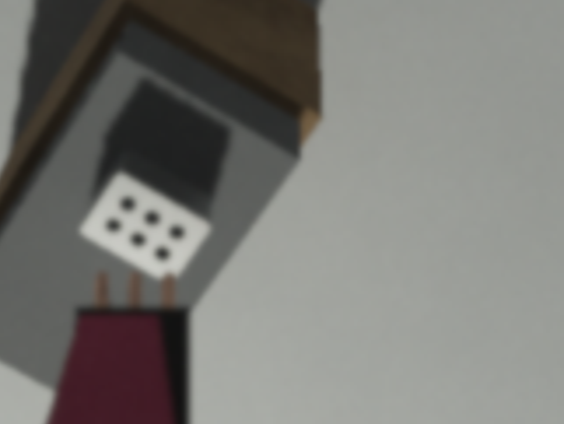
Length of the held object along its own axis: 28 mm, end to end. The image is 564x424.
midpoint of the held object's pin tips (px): (135, 288)
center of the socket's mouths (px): (145, 229)
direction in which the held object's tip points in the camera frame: [-0.02, -0.57, 0.82]
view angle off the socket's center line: 28°
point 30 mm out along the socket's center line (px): (113, 366)
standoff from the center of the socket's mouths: 21.1 mm
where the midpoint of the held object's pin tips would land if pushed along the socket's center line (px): (155, 199)
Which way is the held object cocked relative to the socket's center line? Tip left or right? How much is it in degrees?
left, 7°
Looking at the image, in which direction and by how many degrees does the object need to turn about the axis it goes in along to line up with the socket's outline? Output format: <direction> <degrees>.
clockwise 30
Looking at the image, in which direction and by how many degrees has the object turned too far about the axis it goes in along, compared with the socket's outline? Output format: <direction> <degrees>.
counterclockwise 30
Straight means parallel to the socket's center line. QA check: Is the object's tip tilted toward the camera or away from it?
The tip is tilted 13° toward the camera.
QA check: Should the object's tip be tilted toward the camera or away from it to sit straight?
The tip should be tilted 13° away from the camera.
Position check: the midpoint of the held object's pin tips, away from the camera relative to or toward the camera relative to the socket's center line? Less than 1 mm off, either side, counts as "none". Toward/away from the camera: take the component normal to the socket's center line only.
toward
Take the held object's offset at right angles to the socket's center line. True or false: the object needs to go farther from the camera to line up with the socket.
True
